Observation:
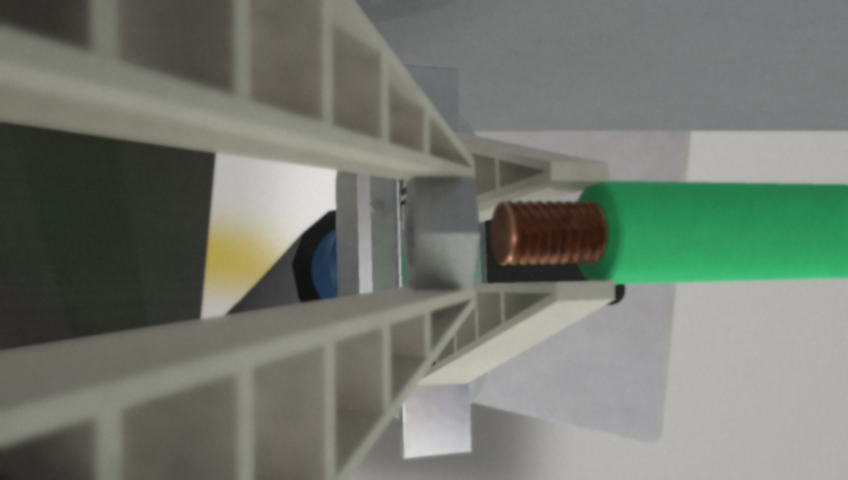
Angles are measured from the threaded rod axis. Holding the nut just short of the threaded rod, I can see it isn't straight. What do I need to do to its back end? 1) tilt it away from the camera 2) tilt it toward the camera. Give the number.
2
